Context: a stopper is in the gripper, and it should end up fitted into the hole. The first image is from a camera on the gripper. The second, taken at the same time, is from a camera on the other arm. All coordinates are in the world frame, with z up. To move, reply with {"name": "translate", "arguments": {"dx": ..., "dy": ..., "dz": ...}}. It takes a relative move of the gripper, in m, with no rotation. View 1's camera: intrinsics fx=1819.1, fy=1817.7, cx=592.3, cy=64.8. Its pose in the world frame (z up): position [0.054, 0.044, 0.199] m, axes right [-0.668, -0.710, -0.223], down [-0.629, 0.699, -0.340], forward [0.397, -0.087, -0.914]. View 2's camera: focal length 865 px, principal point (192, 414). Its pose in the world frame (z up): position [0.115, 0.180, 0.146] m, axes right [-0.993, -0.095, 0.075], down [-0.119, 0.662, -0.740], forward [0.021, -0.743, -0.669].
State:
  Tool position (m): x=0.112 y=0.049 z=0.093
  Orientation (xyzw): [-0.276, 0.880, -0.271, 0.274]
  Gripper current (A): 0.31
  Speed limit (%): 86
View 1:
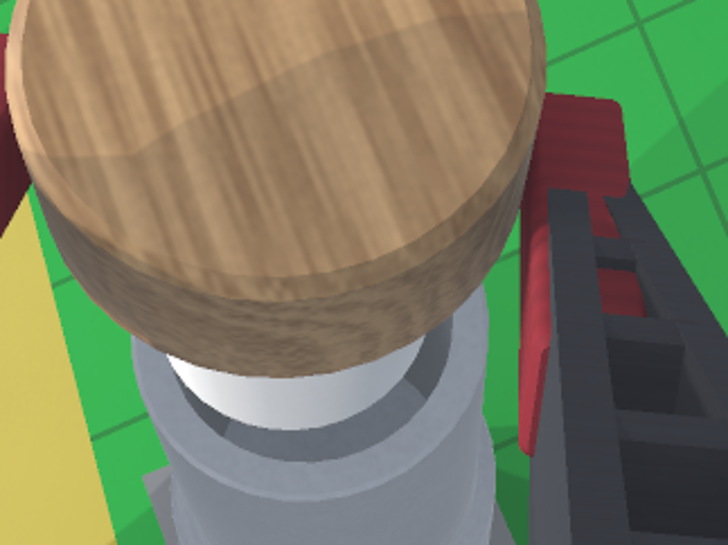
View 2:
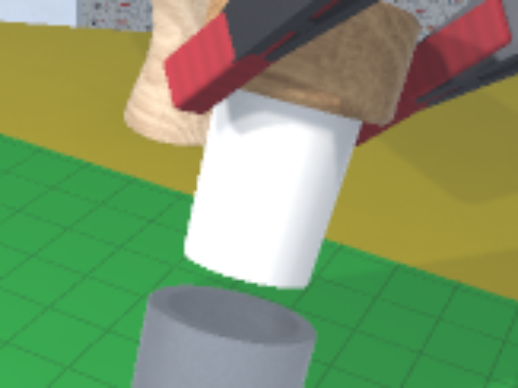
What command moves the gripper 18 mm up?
{"name": "translate", "arguments": {"dx": 0.000, "dy": 0.000, "dz": 0.018}}
